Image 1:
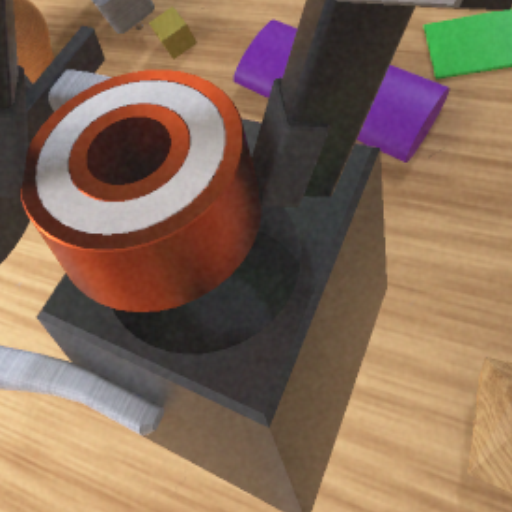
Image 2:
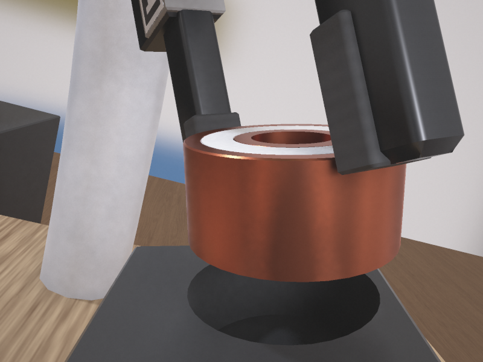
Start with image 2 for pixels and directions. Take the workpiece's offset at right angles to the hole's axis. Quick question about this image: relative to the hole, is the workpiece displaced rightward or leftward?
It's displaced rightward.
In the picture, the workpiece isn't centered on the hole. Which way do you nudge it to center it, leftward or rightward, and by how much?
Leftward, 2.0 mm
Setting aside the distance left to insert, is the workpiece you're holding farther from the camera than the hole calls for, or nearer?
Nearer
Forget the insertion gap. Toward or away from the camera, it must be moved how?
Away from the camera
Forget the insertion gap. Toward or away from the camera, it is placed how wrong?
Too much toward the camera
